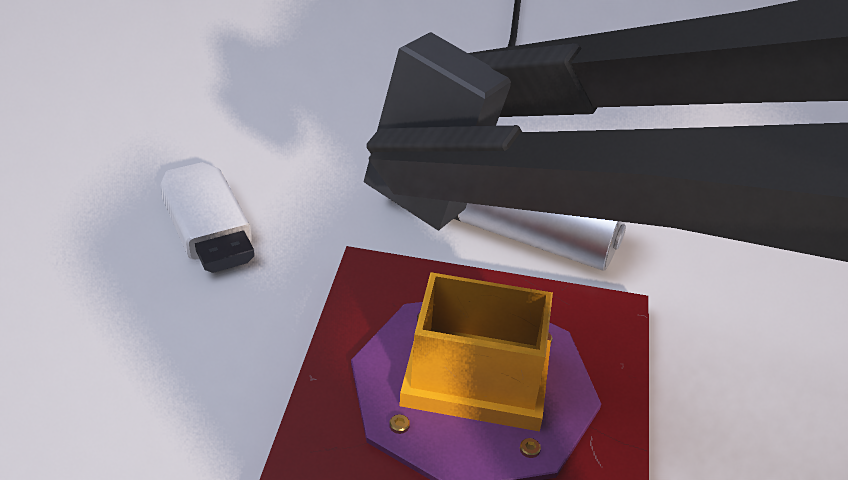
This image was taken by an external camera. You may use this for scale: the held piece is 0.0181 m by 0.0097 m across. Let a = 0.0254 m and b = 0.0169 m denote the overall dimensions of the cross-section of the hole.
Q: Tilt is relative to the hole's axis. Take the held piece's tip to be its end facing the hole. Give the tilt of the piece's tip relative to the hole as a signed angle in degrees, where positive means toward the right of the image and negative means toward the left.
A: -11°
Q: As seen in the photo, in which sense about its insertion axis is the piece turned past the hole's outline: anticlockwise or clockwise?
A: clockwise
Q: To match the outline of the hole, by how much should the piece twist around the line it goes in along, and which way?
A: Anticlockwise, 24°.
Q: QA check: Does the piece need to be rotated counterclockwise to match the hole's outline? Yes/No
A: Yes
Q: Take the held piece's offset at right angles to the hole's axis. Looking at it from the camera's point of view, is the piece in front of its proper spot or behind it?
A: front
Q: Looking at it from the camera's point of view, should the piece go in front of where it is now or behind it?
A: behind
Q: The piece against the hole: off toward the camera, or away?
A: toward the camera
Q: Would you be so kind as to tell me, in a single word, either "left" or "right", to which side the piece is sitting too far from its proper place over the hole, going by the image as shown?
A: left
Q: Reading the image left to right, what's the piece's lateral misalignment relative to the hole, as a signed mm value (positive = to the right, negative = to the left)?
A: -17 mm
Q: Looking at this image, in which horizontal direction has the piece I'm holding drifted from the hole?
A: To the left.
